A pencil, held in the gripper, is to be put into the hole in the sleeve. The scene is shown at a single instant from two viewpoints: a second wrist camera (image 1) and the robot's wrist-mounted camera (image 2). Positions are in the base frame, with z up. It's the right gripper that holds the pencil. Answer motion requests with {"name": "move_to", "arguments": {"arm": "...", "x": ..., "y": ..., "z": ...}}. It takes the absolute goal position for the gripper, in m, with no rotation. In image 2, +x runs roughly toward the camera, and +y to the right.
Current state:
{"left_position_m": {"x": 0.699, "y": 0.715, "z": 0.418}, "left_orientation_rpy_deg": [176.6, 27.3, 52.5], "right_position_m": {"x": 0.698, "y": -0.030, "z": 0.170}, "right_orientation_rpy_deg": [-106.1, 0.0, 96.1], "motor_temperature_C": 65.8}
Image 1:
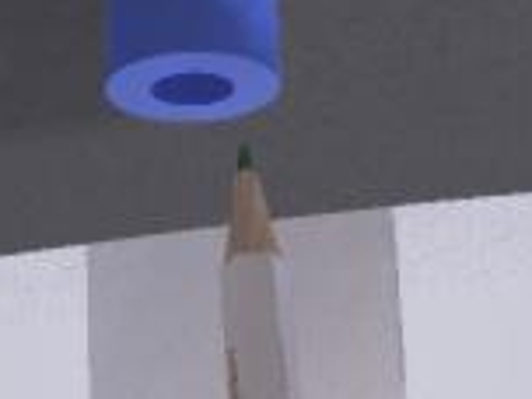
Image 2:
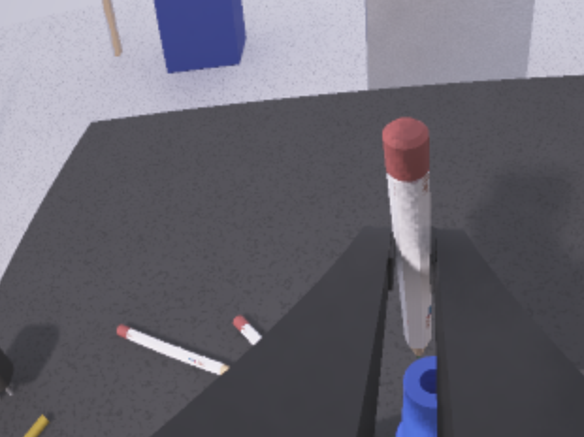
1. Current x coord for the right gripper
0.698
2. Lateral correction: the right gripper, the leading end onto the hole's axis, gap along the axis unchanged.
{"name": "move_to", "arguments": {"arm": "right", "x": 0.703, "y": -0.024, "z": 0.170}}
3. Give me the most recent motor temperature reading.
65.8 C
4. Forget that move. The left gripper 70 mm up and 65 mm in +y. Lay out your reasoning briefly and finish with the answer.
Now at {"x": 0.699, "y": 0.715, "z": 0.418}
Move by {"x": 0.000, "y": 0.065, "z": 0.070}
x: 0.699 + 0.000 = 0.699
y: 0.715 + 0.065 = 0.780
z: 0.418 + 0.070 = 0.488
So: {"name": "move_to", "arguments": {"arm": "left", "x": 0.699, "y": 0.780, "z": 0.488}}
